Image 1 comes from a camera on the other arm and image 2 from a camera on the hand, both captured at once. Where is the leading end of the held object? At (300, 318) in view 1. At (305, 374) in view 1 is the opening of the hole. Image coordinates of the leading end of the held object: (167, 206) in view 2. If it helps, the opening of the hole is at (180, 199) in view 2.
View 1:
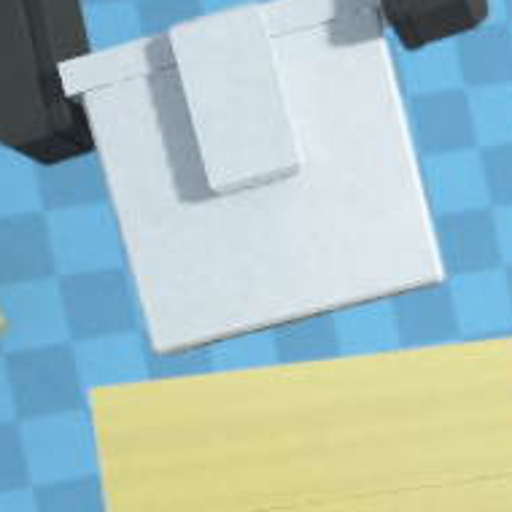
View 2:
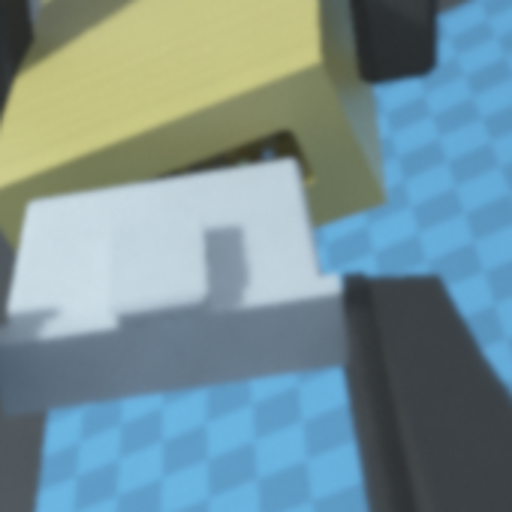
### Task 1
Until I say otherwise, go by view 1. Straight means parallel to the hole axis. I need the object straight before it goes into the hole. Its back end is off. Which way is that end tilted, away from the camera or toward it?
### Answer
Toward the camera.

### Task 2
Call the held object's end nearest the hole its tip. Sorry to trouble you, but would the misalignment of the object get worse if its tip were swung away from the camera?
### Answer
Yes

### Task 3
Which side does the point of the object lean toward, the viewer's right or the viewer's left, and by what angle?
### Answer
The viewer's right, 6°

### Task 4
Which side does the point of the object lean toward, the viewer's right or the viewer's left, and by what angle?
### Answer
The viewer's right, 6°

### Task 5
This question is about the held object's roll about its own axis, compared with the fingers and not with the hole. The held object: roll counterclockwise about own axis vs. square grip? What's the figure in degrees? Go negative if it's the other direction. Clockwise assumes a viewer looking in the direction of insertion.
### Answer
8

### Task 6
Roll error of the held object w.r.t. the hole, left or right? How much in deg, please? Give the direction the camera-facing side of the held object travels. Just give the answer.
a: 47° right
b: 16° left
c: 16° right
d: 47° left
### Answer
b

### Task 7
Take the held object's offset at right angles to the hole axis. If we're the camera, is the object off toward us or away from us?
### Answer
toward us

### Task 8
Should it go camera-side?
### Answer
No.
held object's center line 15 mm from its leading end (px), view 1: (239, 85)
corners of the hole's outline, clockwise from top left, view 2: (48, 217), (290, 126), (318, 181), (80, 266)
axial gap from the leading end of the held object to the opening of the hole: 3.3 mm
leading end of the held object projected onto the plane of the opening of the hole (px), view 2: (170, 180)
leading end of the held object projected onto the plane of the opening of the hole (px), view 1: (308, 370)
